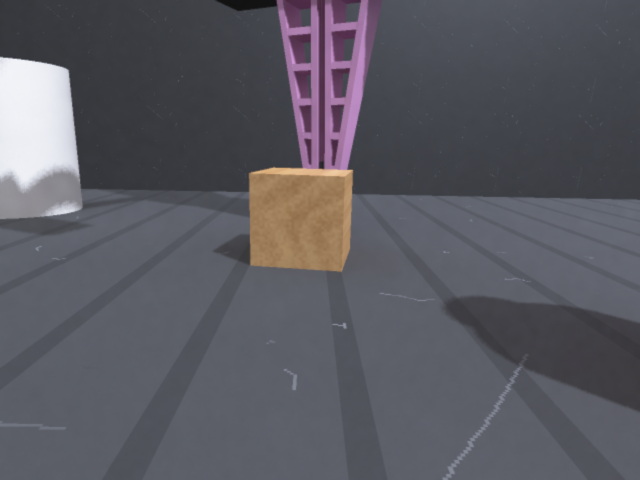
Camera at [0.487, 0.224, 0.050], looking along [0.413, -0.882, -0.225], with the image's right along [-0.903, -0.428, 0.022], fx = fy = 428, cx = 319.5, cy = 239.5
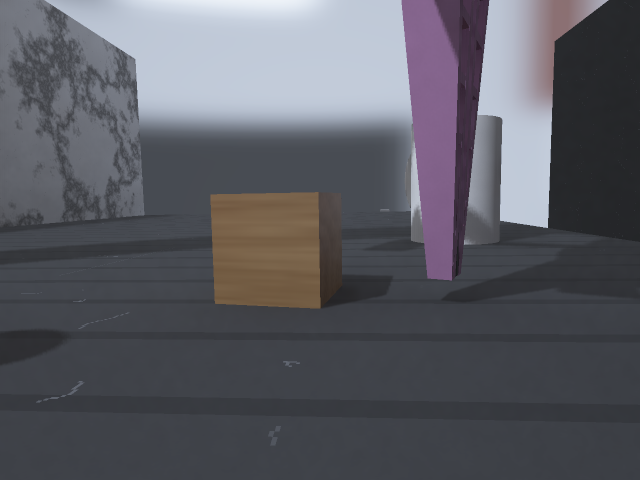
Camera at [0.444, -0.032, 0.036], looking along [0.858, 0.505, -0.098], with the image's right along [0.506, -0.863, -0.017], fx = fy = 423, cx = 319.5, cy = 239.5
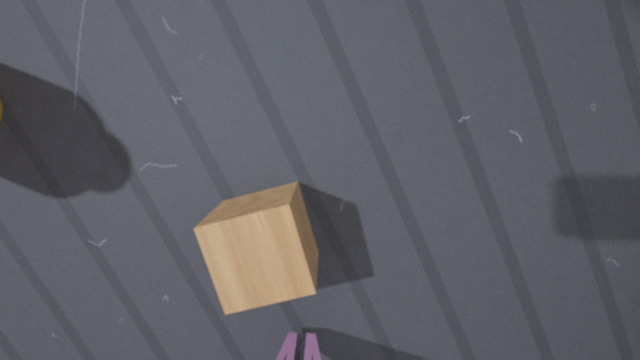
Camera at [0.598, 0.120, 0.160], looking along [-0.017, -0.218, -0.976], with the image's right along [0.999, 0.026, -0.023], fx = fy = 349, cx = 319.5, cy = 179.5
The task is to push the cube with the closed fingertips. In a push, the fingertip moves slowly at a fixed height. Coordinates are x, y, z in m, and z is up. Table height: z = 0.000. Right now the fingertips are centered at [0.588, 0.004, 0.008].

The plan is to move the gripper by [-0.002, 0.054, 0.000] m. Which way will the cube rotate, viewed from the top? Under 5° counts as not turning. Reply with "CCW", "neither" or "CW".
CCW

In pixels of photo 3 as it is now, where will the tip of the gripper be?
[300, 238]

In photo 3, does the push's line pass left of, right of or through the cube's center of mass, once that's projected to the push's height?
Right of it
